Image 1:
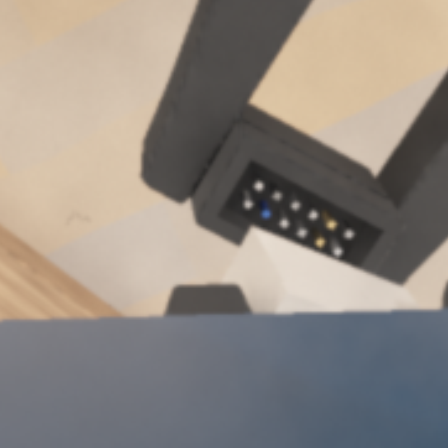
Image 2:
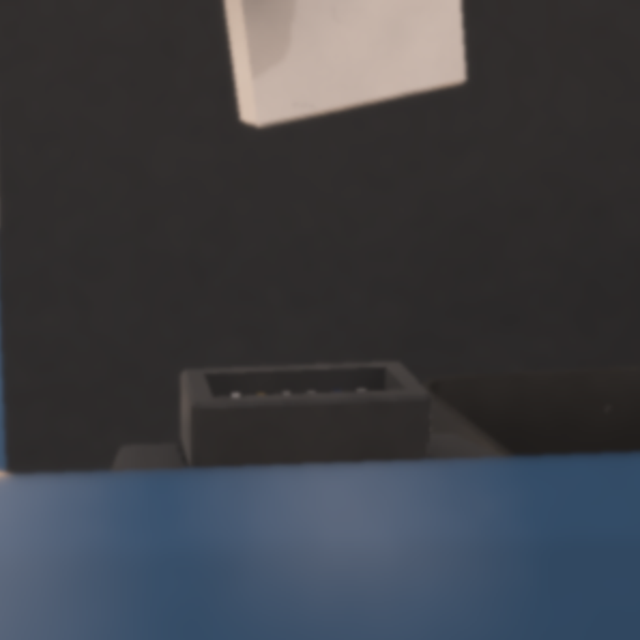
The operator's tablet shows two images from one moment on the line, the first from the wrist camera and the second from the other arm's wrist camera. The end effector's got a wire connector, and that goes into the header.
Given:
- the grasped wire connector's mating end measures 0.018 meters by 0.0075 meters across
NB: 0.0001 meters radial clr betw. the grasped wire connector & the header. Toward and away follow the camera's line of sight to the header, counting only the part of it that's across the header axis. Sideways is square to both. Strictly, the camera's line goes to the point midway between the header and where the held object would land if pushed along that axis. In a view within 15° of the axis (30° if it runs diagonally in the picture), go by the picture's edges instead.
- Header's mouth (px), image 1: x=300, y=223
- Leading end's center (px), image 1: x=310, y=288
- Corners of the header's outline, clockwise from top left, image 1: x=250, y=159, x=384, y=230, x=348, y=285, x=216, y=216
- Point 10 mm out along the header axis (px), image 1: x=313, y=252
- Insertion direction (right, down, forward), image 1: [0.00, -0.43, 0.90]
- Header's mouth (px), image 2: x=301, y=381
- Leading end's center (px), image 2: x=349, y=103
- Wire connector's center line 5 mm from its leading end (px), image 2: x=343, y=43
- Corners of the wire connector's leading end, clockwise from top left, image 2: x=241, y=123, x=435, y=80, x=465, y=82, x=258, y=128
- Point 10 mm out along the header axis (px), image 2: x=306, y=279
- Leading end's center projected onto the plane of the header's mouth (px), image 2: x=334, y=380
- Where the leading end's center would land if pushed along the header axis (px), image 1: x=279, y=209
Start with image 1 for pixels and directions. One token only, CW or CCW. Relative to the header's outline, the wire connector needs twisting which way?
CW
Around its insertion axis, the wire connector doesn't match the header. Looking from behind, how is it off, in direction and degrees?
Counter-clockwise by 3°
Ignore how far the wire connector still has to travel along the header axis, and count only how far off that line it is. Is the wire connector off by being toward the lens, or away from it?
Toward the lens, 2.6 mm.
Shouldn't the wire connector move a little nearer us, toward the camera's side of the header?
No
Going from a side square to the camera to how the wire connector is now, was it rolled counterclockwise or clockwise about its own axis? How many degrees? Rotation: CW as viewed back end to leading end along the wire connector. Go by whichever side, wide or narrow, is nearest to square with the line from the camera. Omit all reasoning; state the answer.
Counterclockwise, 32°
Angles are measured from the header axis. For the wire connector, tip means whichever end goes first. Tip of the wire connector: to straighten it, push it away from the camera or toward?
Away
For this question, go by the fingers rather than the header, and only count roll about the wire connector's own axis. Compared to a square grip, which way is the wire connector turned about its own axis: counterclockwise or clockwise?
Clockwise
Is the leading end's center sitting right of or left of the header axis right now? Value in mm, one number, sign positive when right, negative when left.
-1.7
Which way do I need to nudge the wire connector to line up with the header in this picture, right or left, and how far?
Right, 1.7 mm
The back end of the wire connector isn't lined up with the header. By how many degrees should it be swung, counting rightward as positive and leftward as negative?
-5°
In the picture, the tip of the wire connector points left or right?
left
